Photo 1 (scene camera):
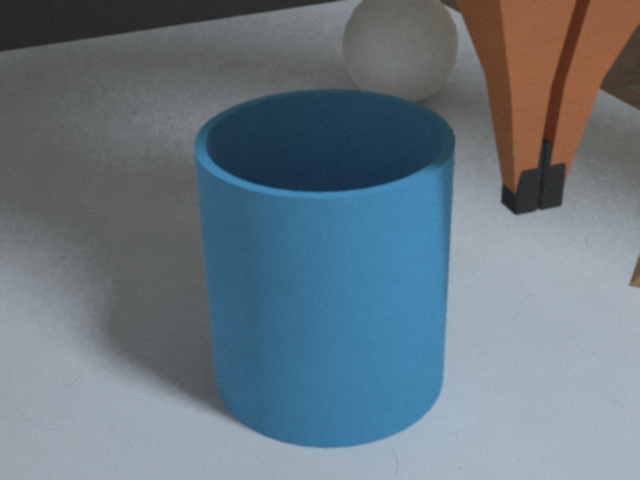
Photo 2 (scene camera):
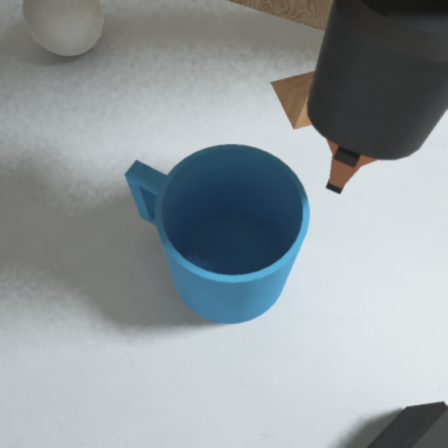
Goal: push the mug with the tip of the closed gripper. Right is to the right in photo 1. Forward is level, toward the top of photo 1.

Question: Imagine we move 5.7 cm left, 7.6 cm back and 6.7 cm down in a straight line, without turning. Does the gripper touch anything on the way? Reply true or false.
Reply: false
